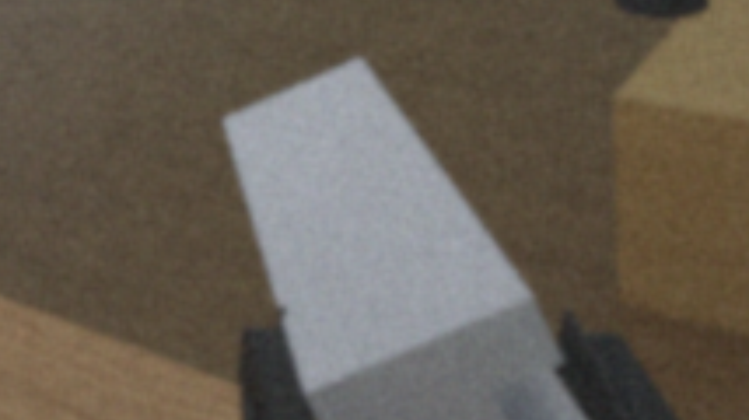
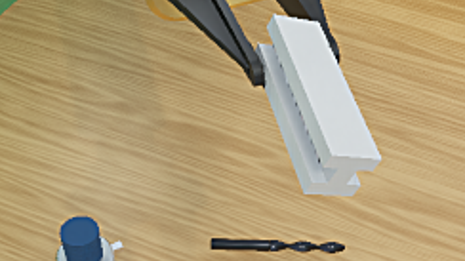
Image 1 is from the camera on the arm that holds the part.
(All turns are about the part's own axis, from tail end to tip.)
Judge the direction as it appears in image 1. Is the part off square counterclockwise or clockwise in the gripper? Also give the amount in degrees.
Counterclockwise, 26°
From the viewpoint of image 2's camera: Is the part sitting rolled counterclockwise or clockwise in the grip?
Clockwise
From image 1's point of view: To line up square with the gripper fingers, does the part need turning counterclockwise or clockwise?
Clockwise
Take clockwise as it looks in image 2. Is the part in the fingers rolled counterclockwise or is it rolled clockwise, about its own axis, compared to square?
Clockwise
